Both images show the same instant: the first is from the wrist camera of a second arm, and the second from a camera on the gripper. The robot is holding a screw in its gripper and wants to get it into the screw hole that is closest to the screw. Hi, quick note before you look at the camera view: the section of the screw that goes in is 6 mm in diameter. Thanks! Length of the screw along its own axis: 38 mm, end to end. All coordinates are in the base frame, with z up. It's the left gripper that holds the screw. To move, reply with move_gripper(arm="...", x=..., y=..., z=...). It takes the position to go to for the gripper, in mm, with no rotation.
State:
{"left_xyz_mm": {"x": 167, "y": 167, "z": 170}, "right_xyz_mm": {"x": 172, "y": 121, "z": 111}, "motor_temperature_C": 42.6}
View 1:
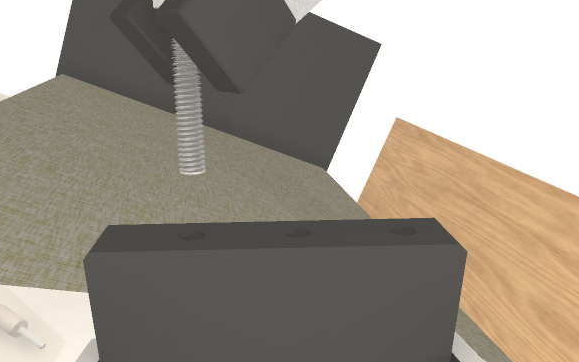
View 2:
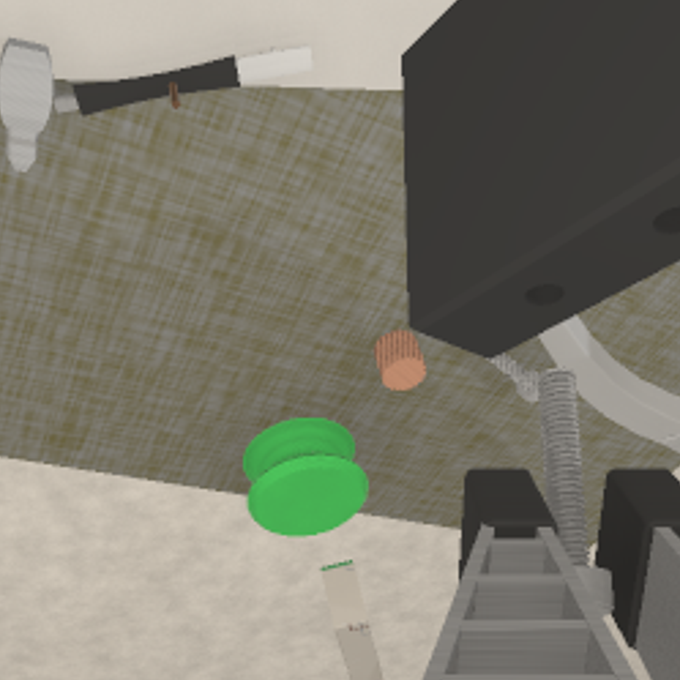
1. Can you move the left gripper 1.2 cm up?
move_gripper(arm="left", x=167, y=167, z=182)
